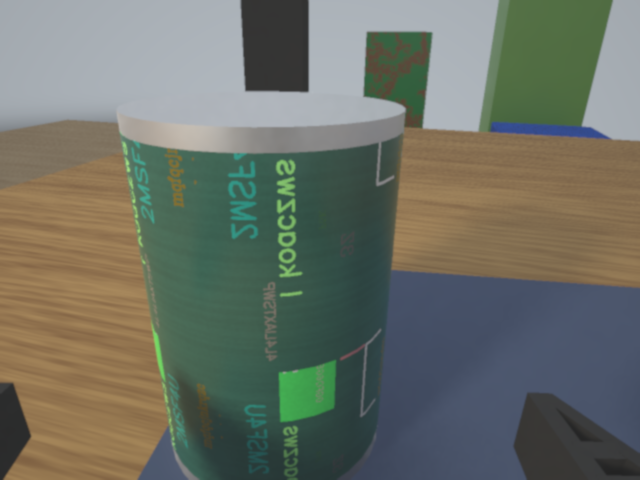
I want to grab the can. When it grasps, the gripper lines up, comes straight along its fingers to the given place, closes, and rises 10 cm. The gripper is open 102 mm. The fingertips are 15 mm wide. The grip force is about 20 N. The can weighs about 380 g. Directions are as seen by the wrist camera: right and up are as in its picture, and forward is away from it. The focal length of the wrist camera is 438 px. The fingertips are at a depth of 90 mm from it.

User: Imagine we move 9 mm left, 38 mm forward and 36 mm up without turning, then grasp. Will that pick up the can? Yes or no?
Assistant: Yes

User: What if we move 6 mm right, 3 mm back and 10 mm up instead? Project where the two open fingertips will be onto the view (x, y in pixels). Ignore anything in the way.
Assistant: (39, 367) and (556, 377)

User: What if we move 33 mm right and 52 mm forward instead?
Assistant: (233, 347) and (547, 353)

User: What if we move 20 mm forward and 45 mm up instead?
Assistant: (77, 202) and (482, 208)
